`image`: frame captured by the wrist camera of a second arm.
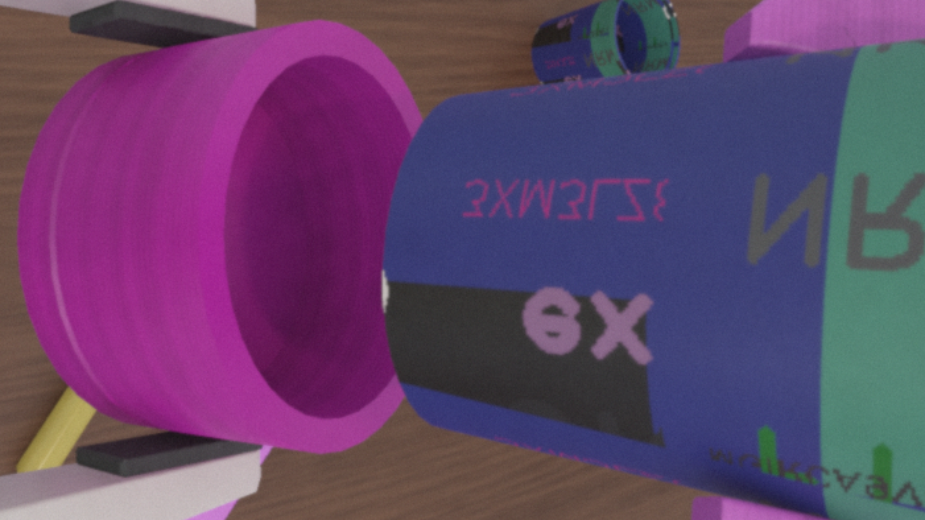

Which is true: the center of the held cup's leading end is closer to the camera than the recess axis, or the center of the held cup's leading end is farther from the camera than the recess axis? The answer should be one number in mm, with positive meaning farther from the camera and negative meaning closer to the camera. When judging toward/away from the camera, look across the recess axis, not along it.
0.4
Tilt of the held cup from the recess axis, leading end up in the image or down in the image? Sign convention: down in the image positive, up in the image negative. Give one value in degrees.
-3
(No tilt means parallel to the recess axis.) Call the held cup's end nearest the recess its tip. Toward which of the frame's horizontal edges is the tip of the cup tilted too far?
Toward the top edge
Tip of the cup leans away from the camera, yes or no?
No
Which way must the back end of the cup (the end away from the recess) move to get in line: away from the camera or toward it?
Toward it
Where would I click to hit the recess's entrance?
(341, 237)
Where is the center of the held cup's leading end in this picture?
(463, 262)
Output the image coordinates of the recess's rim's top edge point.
(340, 57)
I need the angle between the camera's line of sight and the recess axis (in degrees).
56 degrees
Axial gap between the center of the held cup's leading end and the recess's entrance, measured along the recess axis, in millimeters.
12.7 mm
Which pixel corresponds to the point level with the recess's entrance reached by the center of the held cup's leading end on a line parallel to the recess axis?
(343, 262)
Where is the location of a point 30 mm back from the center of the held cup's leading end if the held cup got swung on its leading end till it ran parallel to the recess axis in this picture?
(858, 263)
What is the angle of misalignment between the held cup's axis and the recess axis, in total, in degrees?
4 degrees
